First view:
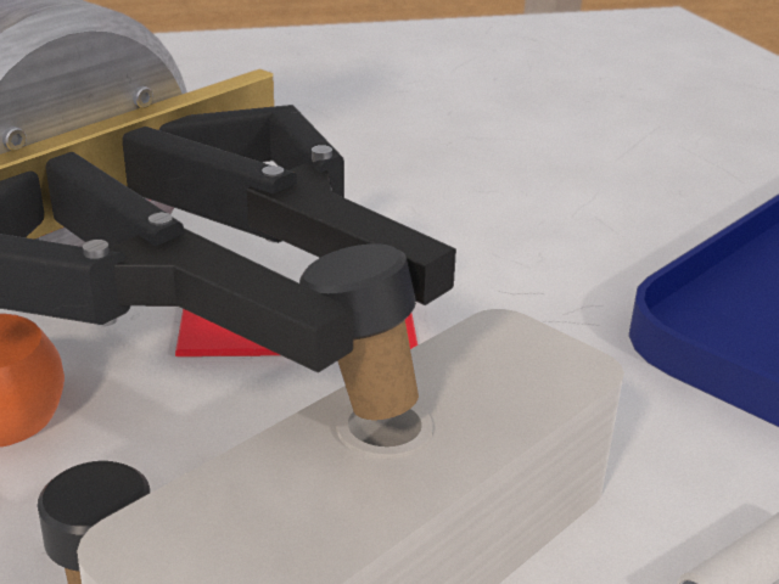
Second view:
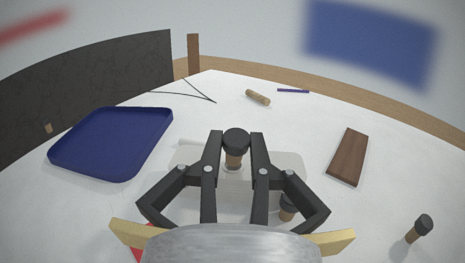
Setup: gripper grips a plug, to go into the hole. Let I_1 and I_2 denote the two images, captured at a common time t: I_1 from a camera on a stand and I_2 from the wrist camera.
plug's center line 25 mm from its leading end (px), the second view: [236, 140]
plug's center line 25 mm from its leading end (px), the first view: [356, 286]
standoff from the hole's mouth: 5.3 mm
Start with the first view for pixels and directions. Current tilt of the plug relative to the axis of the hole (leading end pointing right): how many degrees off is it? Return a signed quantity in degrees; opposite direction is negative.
15
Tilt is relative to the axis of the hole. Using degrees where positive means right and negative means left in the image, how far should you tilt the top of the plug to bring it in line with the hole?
15°
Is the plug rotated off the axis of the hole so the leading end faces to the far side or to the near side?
near side
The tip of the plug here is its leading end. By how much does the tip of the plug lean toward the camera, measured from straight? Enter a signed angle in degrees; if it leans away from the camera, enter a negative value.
6°
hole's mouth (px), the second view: [233, 164]
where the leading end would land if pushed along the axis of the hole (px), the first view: [384, 423]
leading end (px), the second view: [233, 160]
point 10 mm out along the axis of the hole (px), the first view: [386, 381]
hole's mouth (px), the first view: [384, 423]
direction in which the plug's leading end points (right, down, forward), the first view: [0.21, 0.89, 0.39]
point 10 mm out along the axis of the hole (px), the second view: [233, 155]
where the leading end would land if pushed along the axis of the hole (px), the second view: [233, 164]
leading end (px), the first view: [385, 401]
